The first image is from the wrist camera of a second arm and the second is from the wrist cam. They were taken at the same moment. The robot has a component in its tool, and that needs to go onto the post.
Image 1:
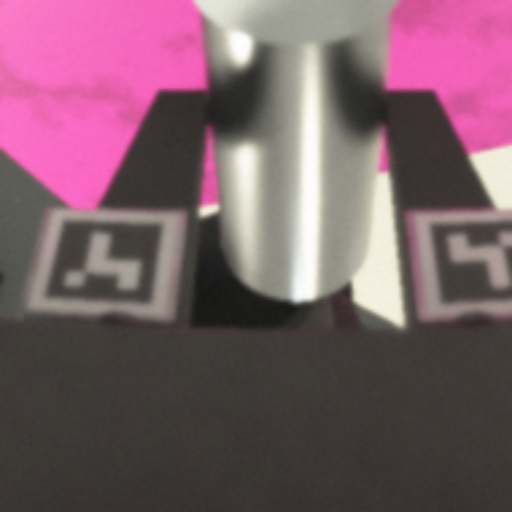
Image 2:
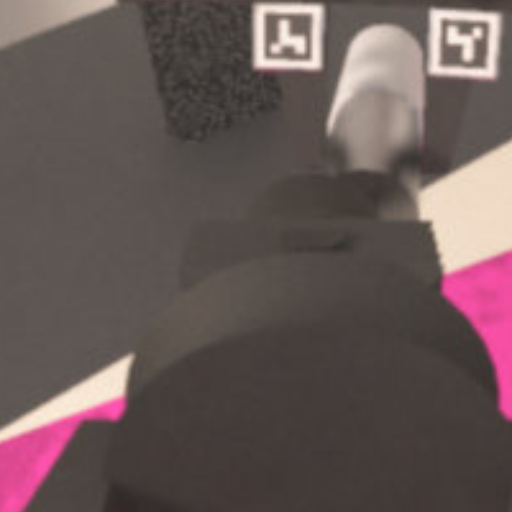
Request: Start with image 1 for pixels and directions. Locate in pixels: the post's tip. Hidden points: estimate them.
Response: (296, 236)
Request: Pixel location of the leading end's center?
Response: (236, 275)
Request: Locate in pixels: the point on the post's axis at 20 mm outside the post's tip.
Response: (296, 295)
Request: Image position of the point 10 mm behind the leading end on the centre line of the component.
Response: (245, 303)
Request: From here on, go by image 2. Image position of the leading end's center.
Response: (311, 240)
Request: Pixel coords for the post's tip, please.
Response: (364, 220)
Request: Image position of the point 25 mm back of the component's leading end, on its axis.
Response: (311, 302)
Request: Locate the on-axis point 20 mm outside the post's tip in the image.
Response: (359, 264)
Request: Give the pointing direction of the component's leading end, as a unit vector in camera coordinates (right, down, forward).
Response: [-0.02, -0.52, 0.85]
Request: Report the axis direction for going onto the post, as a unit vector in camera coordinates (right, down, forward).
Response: [0.09, -0.53, 0.85]
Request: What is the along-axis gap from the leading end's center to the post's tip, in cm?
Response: 1.20
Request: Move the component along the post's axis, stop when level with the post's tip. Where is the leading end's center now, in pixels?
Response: (317, 215)
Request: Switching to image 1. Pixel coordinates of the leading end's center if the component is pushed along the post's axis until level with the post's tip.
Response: (233, 239)
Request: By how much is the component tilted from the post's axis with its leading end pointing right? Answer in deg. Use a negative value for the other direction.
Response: -6
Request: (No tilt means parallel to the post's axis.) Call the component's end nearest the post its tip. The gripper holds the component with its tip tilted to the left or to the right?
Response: The tip is tilted to the left.
